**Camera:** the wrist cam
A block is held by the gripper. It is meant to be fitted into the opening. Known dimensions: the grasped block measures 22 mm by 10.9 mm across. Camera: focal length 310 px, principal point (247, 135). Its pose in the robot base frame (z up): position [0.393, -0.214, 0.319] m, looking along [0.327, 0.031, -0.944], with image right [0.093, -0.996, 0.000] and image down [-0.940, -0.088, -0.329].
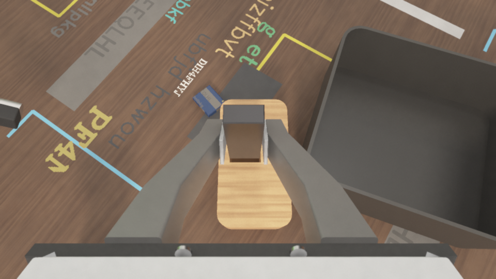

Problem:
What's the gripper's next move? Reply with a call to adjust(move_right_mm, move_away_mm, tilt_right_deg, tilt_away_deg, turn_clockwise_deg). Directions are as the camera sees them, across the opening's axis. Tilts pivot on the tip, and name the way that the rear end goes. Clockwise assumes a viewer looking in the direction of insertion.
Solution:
adjust(0.4, 0.1, 0, 0, 0)

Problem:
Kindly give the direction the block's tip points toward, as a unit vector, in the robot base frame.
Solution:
[-0.01, 0.00, -1.00]

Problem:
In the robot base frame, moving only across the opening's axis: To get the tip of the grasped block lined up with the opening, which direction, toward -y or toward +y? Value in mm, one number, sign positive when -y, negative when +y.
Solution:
0.4

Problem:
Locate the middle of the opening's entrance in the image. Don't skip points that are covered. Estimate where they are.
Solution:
(245, 154)

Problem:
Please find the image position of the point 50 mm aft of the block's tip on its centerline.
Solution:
(244, 126)

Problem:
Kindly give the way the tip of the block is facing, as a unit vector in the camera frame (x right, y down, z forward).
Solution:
[0.00, 0.33, 0.94]

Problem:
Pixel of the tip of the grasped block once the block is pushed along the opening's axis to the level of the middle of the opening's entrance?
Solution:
(244, 154)
